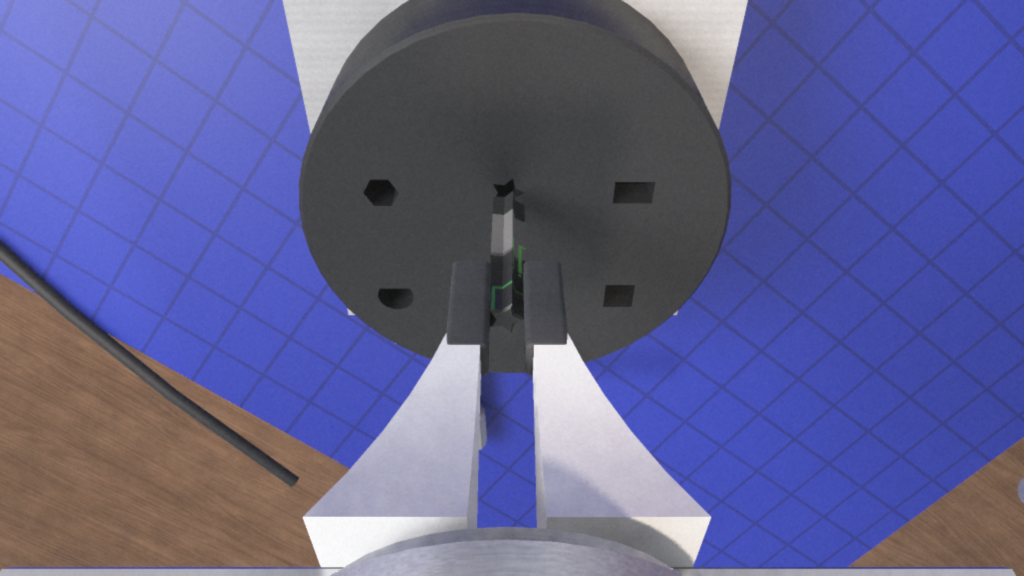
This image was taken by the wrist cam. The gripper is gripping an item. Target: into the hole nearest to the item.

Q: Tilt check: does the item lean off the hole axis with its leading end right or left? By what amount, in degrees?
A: 1° right
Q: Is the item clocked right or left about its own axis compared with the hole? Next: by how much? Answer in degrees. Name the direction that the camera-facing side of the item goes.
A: 0°
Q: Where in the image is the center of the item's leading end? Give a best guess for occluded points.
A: (507, 203)
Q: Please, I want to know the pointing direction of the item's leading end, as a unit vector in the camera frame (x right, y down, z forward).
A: [0.01, -0.66, 0.75]
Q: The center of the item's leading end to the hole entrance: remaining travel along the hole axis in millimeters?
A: 4.8 mm
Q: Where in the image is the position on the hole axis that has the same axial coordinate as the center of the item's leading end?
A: (507, 203)
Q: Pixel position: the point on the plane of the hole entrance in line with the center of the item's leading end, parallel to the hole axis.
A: (507, 192)
